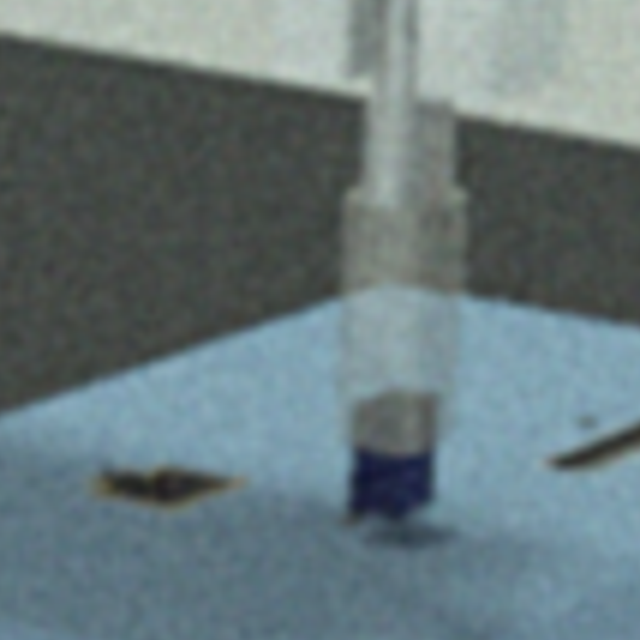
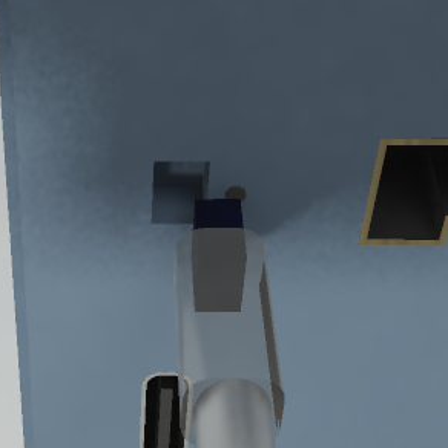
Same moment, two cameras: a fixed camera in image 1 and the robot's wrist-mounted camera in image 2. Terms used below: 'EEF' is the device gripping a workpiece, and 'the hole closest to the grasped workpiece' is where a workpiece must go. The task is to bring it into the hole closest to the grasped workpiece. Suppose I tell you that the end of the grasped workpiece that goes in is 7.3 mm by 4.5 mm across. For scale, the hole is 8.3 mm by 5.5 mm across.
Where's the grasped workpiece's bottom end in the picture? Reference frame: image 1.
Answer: (391, 508)
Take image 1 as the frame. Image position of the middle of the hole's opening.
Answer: (409, 535)
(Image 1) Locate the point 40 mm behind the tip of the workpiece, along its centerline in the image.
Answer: (415, 29)
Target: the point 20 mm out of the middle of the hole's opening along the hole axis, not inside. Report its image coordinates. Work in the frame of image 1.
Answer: (427, 294)
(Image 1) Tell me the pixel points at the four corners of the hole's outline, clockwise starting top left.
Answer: (356, 539), (403, 519), (462, 531), (415, 551)
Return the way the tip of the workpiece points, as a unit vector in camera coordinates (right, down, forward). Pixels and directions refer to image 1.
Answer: [-0.06, 0.99, 0.11]
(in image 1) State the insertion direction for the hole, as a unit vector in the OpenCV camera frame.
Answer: [-0.08, 0.99, 0.10]
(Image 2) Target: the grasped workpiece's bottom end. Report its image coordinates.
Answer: (214, 225)
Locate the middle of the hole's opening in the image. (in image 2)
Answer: (179, 193)
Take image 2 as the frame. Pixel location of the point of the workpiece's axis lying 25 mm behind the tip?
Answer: (230, 404)
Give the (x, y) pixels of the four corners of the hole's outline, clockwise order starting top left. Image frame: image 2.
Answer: (153, 161), (210, 161), (204, 224), (151, 223)
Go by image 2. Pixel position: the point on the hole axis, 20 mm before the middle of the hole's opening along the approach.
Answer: (184, 333)
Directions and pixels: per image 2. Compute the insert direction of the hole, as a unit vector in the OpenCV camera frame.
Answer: [0.12, -0.71, 0.69]
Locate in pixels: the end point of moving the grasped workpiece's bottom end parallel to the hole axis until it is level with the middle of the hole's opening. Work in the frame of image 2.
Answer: (214, 220)
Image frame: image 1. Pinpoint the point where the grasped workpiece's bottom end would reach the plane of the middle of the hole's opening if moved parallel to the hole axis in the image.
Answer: (390, 518)
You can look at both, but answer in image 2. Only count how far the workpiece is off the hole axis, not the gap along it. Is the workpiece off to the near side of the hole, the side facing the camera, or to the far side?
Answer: far
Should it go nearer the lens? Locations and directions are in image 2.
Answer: Yes
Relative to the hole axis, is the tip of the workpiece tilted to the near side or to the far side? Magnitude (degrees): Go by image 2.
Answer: far side, 1.4°
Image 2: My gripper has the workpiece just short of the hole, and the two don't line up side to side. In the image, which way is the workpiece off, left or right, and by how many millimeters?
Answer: Right, 3.3 mm
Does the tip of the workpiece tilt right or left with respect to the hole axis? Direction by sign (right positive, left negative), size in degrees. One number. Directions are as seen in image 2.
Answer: -0.9
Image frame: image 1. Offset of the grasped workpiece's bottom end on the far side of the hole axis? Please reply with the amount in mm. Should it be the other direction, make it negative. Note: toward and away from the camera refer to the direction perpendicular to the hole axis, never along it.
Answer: 4.9
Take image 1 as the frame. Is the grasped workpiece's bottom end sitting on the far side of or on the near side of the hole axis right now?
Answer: far side
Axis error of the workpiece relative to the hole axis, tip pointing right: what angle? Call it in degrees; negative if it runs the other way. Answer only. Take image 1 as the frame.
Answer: 1.3
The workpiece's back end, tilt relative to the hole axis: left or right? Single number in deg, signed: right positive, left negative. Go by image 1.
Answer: -1.3
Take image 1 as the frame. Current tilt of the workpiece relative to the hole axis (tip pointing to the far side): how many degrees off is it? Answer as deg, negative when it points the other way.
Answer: 1.0
